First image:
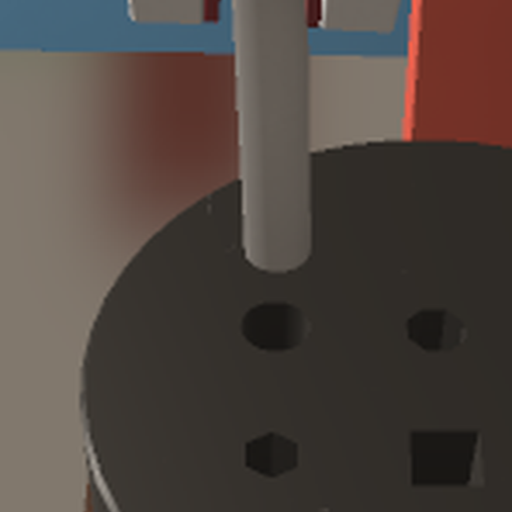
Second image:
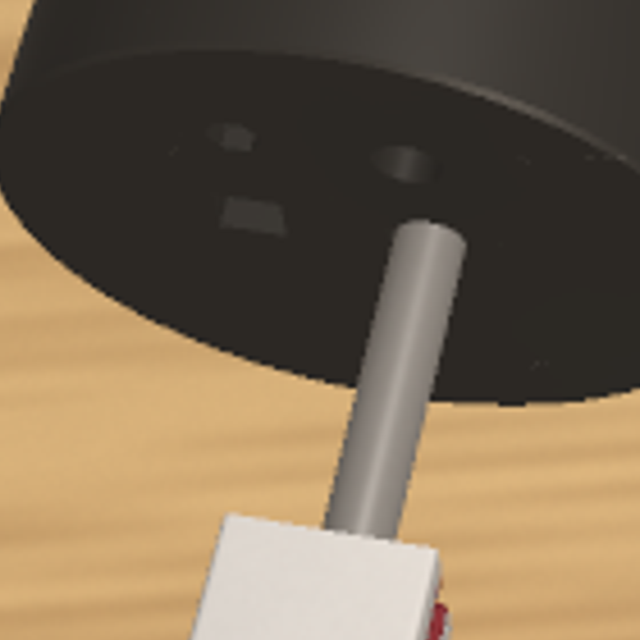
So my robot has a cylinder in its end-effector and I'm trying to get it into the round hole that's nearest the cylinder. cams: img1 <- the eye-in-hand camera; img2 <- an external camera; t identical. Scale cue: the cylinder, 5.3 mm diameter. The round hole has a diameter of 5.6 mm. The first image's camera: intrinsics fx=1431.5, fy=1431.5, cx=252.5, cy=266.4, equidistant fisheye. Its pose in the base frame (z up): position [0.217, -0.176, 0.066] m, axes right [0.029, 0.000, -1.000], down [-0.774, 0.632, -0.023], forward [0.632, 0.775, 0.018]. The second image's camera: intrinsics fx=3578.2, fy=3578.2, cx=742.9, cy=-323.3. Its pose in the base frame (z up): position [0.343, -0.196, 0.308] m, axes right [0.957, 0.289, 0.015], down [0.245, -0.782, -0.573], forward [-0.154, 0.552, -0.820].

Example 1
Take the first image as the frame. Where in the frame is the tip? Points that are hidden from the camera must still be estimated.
[277, 248]
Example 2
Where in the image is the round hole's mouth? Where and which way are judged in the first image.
[275, 326]
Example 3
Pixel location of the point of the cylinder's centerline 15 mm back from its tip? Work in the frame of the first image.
[273, 97]
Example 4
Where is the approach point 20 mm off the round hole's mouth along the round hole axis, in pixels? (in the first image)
[279, 131]
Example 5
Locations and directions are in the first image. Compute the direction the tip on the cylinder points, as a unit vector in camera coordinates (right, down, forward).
[0.03, 0.73, 0.69]
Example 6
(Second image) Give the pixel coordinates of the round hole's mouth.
[407, 164]
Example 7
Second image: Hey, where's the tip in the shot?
[430, 239]
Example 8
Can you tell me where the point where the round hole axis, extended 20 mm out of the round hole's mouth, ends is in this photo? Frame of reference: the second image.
[346, 410]
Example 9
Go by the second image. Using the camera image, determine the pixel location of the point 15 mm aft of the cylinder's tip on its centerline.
[385, 424]
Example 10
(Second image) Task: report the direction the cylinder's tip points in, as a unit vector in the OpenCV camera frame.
[0.16, -0.79, 0.60]
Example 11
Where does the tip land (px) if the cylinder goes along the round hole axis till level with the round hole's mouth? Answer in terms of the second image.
[447, 171]
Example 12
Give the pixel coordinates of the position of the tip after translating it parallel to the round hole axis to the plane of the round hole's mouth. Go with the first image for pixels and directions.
[276, 299]
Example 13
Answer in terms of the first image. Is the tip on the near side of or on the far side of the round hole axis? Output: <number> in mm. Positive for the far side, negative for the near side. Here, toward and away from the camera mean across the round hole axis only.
3.1
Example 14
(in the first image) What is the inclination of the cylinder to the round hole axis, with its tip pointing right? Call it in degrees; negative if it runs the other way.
2.1
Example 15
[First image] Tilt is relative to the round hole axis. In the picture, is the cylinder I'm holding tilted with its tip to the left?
No
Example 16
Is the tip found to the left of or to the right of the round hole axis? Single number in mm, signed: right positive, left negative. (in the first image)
0.1
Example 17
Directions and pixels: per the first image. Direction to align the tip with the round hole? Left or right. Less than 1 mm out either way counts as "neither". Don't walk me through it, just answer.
neither
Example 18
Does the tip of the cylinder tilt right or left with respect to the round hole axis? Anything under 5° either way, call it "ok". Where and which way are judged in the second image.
ok
